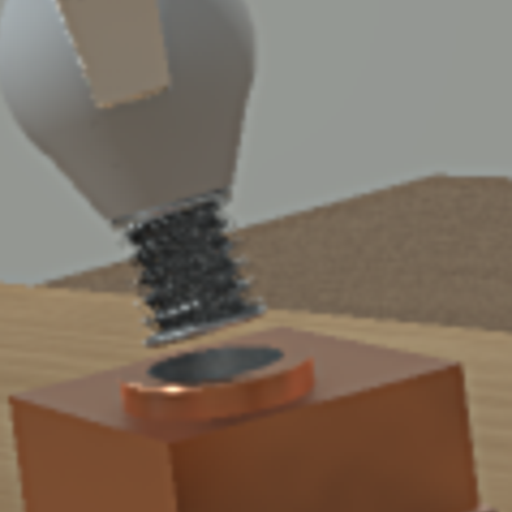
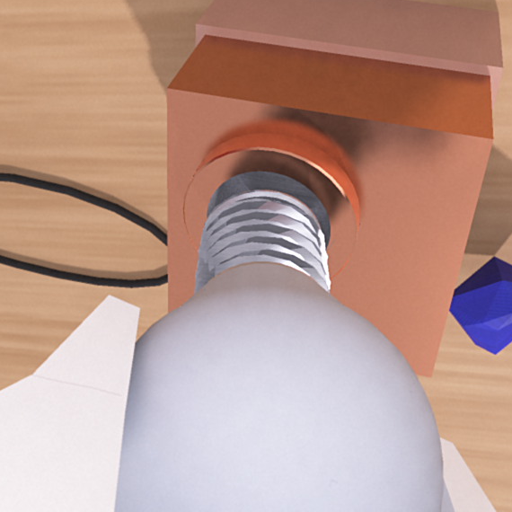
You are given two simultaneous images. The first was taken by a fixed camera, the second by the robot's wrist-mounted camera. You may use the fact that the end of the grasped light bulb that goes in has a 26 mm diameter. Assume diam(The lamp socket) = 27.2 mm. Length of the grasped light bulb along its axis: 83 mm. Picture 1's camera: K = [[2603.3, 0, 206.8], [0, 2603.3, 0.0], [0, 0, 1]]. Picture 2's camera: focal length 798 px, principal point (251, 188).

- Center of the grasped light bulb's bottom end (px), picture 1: (206, 332)
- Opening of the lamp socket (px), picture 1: (215, 362)
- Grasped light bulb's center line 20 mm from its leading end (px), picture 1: (178, 233)
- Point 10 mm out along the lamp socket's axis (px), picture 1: (208, 312)
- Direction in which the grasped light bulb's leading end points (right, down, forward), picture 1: [0.28, 0.96, -0.08]
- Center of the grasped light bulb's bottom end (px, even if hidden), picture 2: (262, 239)
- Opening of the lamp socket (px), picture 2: (267, 225)
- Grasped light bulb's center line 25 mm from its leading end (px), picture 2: (262, 318)
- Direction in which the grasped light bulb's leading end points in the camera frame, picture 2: [0.01, -0.52, 0.86]
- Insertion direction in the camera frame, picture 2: [0.22, -0.54, 0.81]
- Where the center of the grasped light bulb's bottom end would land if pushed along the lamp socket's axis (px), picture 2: (268, 221)
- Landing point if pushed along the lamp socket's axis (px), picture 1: (210, 363)

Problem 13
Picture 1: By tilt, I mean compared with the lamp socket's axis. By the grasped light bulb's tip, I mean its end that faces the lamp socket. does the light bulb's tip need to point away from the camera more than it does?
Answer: yes

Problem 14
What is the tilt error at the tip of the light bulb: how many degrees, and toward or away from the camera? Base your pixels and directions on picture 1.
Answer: 9° toward the camera

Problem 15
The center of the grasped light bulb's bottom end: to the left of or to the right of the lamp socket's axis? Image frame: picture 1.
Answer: Left

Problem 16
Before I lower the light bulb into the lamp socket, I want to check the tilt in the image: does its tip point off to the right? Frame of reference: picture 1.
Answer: Yes

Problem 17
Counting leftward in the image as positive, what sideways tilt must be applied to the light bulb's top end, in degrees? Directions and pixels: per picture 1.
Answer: -8°
